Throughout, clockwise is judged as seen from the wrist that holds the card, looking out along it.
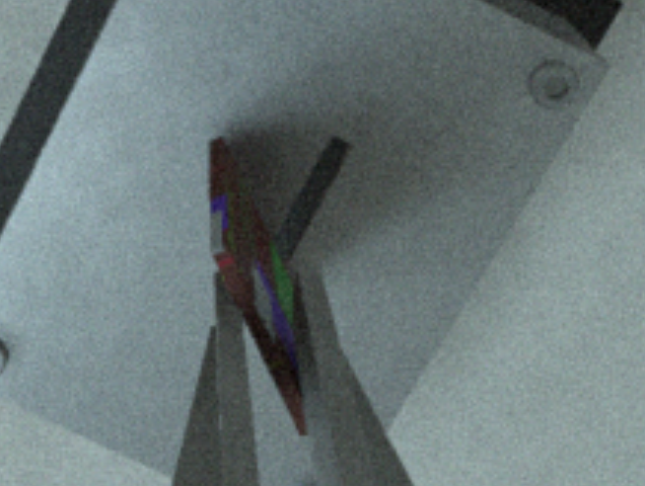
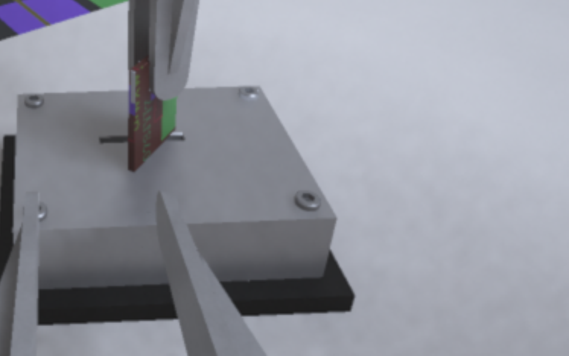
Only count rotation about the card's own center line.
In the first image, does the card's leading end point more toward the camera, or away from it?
away

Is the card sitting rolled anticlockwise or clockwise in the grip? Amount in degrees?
anticlockwise, 24.2 degrees

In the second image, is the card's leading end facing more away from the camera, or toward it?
away
